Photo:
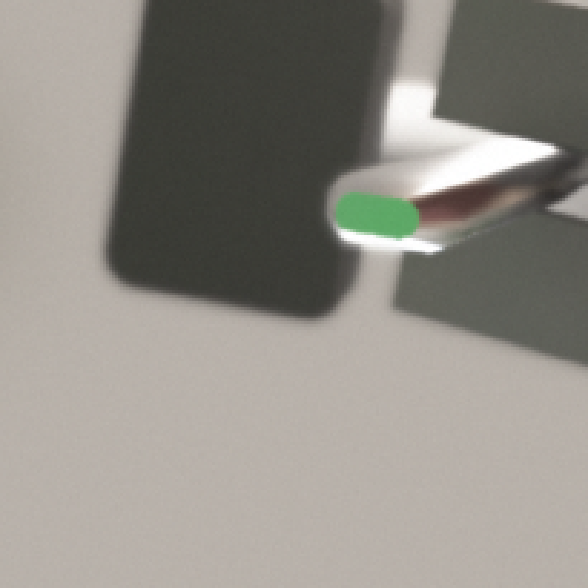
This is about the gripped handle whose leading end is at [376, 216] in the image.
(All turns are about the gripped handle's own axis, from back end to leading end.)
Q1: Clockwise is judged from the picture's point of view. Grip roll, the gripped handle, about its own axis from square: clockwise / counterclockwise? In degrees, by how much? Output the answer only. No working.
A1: 5 degrees counterclockwise
